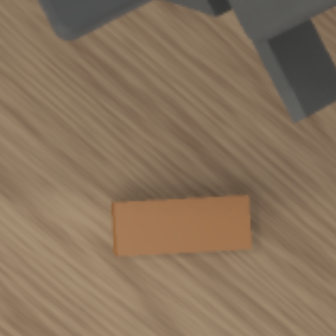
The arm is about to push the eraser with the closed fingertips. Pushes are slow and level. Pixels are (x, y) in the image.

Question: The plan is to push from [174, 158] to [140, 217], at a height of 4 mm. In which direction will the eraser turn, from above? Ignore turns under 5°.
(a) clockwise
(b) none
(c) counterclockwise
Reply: c
